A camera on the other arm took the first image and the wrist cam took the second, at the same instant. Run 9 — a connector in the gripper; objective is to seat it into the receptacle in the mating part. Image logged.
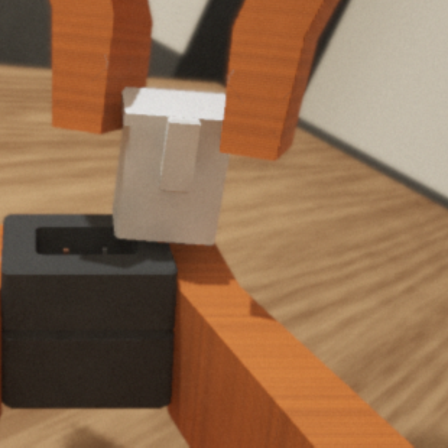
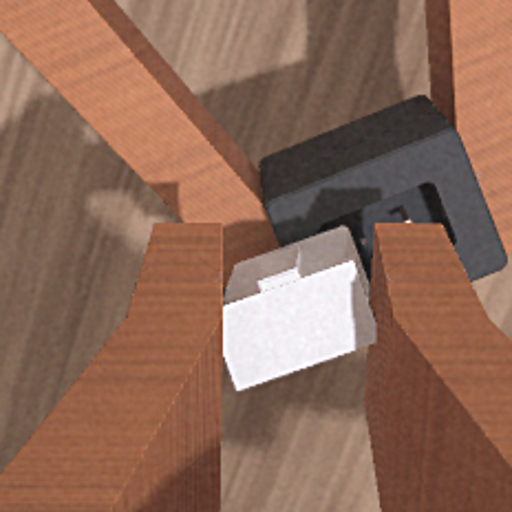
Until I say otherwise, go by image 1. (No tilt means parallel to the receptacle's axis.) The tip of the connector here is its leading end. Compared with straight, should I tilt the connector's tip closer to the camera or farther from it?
Closer to the camera.
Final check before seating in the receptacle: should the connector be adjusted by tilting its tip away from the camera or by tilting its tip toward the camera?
It should be adjusted by tilting its tip 5.9° toward the camera.
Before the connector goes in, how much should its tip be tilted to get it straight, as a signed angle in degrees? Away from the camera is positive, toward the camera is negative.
-5.9°
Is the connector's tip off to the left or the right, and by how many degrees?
The left, 4.7°
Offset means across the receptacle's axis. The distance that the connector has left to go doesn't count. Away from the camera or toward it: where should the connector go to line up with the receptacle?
Toward it
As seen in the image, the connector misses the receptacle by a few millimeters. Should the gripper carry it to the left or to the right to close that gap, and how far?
To the left, 11.6 mm
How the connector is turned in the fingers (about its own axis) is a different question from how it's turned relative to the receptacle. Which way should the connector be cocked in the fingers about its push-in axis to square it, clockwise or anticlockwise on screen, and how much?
clockwise, 20.9°
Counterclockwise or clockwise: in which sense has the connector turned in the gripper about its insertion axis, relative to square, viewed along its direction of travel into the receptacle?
Counterclockwise
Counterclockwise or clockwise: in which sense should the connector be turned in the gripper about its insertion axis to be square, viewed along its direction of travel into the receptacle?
Clockwise
